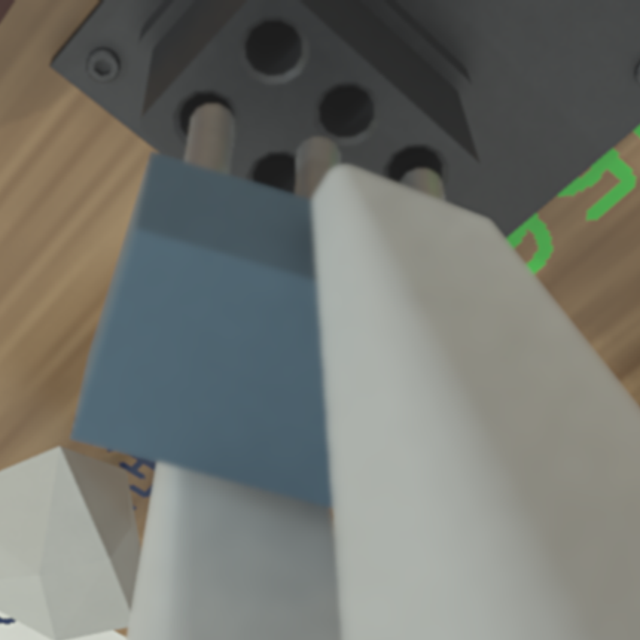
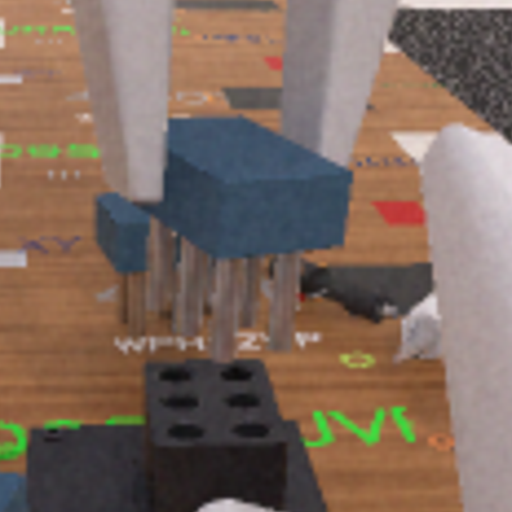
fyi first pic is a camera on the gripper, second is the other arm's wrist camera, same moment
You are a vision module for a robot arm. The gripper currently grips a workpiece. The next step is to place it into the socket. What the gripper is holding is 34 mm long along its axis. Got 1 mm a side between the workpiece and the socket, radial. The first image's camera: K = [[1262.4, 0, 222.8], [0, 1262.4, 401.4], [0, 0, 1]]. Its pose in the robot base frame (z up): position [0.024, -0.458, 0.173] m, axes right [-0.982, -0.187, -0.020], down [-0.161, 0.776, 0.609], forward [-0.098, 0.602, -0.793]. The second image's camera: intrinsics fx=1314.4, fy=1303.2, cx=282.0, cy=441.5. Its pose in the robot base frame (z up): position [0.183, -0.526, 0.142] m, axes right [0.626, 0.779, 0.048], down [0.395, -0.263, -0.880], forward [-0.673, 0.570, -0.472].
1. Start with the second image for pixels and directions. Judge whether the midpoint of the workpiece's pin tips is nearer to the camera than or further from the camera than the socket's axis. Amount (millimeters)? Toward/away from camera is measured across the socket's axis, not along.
nearer, 2.5 mm
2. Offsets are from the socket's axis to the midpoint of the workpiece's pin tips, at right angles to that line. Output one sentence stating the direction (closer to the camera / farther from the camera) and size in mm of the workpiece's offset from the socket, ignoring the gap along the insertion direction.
The workpiece is 2.5 mm closer to the camera.
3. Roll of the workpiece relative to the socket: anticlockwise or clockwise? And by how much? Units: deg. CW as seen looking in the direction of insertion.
anticlockwise, 24 degrees
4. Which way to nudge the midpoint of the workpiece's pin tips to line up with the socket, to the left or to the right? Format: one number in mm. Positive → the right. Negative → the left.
-0.5
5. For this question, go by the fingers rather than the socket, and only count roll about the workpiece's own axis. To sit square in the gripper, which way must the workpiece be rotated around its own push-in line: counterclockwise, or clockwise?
It must be rotated clockwise, by 9 degrees.
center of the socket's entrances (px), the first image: (312, 148)
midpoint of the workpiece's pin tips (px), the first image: (299, 201)
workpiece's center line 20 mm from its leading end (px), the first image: (297, 305)
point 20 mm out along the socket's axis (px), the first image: (319, 230)
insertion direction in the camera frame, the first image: [0.02, -0.61, 0.79]
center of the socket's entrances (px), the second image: (212, 399)
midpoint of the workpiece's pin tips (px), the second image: (216, 327)
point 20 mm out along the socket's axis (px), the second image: (214, 302)
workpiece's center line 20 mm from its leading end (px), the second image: (226, 223)
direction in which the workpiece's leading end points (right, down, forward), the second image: [-0.10, 0.88, 0.46]
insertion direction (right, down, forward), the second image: [-0.05, 0.88, 0.47]
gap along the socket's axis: 16.2 mm
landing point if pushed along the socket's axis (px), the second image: (214, 405)
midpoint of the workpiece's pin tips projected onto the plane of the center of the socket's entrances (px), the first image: (296, 137)
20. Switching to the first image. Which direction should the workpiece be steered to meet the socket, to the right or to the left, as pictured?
It should be steered to the right.
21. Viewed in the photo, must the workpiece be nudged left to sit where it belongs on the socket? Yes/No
No
